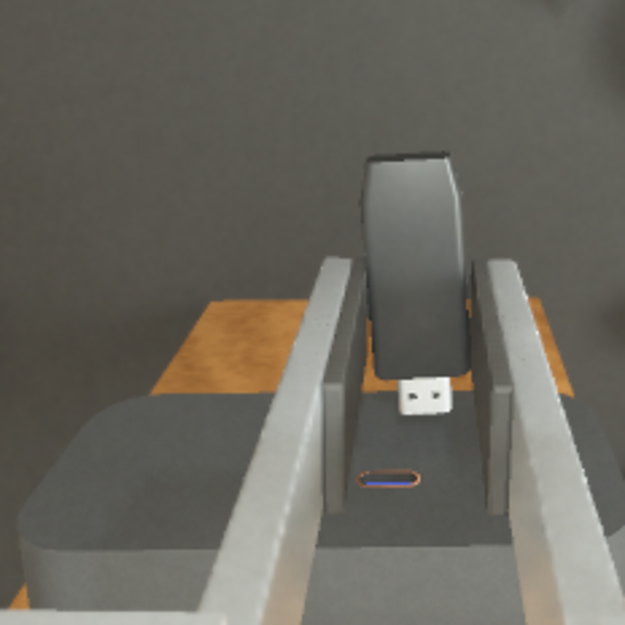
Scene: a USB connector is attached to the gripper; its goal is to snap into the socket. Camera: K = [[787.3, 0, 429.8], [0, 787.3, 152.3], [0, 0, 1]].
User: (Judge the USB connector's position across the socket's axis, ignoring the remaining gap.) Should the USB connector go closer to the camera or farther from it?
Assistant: Closer
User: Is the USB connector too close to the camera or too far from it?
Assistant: Too far
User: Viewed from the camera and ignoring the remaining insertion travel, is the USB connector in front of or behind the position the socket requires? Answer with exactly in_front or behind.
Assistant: behind
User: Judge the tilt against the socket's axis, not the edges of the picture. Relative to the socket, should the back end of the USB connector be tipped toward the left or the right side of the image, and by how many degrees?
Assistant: Toward the right side, 3 degrees
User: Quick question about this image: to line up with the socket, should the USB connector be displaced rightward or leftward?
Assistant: It should be displaced leftward.
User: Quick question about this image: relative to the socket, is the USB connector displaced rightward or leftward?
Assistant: It's displaced rightward.
